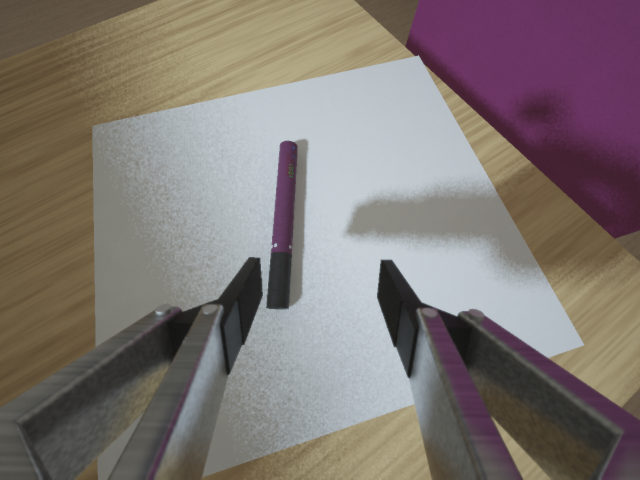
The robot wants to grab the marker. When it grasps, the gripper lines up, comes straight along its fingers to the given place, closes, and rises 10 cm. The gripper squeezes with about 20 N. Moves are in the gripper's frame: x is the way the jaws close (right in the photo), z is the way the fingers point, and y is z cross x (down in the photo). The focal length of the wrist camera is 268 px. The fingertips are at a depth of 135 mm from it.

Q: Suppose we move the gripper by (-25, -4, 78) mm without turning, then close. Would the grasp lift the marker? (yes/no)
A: yes
